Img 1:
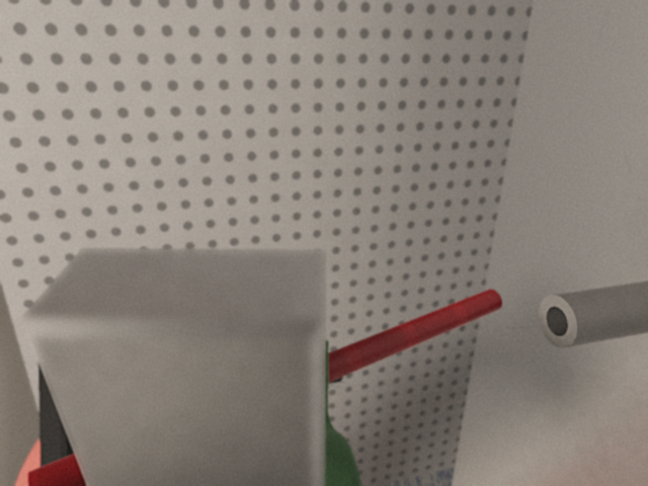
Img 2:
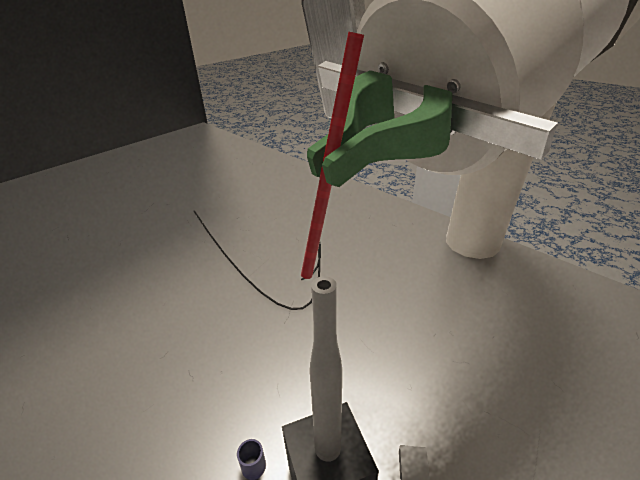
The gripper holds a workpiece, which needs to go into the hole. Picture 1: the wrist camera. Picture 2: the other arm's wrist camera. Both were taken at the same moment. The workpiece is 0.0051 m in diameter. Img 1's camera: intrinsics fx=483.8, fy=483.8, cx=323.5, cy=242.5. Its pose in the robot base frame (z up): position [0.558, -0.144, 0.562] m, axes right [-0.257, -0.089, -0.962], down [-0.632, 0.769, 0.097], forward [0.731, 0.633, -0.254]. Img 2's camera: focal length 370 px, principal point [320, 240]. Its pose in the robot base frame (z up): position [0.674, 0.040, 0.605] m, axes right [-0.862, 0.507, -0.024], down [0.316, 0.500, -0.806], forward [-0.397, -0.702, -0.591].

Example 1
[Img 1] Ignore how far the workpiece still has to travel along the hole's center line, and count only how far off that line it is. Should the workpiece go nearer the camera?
Yes
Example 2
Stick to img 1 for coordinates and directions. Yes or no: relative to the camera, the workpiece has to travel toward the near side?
Yes
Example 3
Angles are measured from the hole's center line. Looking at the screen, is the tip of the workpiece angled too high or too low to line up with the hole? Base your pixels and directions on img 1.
Too high
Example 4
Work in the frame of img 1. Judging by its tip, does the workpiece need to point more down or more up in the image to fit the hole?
down
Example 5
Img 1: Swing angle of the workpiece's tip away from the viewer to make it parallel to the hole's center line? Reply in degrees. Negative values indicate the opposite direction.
-9
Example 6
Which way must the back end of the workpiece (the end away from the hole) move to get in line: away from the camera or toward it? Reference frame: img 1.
Away from the camera
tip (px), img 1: [493, 299]
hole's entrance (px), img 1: [556, 321]
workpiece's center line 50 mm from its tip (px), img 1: [297, 380]
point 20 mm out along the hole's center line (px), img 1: [476, 334]
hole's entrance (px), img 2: [324, 284]
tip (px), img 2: [306, 275]
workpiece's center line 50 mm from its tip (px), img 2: [329, 164]
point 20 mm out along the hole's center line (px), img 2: [323, 250]
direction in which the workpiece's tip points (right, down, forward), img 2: [-0.19, 0.86, 0.47]
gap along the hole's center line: 10 mm
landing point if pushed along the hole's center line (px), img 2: [307, 292]
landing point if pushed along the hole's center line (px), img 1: [532, 294]
